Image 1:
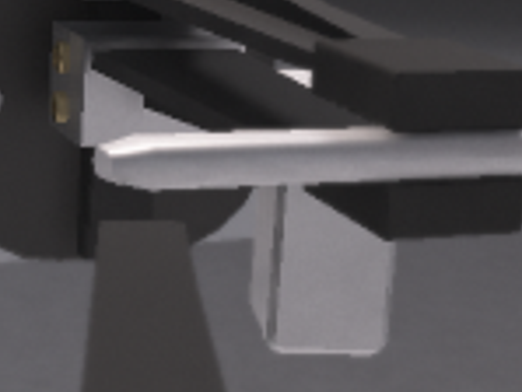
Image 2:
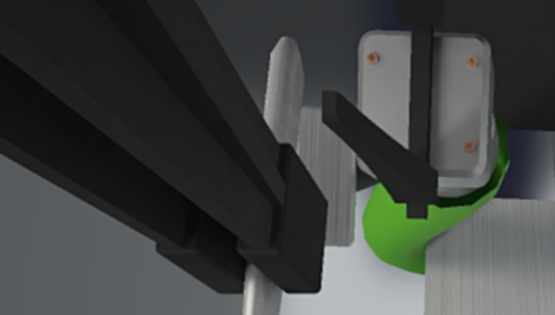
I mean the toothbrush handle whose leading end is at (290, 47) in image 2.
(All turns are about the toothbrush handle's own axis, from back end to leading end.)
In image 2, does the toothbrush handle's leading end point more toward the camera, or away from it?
away

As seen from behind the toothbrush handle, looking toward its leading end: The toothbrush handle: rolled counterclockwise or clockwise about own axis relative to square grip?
clockwise

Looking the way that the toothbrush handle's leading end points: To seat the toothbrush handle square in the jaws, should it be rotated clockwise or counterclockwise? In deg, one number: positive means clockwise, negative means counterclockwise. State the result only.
-5

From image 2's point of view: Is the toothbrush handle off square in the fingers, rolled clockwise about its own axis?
yes

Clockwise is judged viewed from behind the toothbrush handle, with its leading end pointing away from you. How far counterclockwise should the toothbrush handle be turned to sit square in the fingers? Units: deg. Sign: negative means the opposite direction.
5
